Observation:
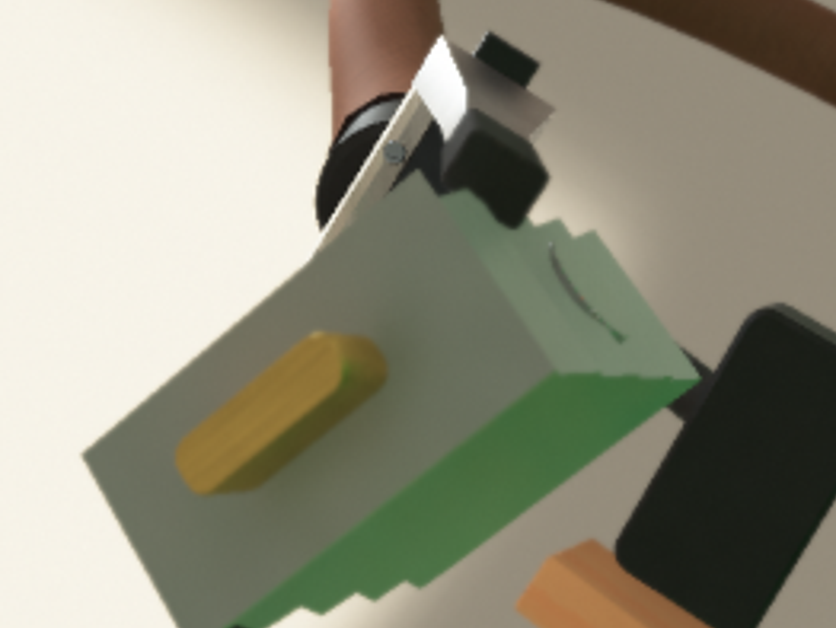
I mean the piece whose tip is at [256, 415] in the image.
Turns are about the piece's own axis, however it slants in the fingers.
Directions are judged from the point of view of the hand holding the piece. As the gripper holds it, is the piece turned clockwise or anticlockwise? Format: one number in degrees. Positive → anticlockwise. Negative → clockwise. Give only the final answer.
+19
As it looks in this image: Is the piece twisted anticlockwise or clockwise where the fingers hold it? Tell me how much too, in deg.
clockwise, 19 degrees
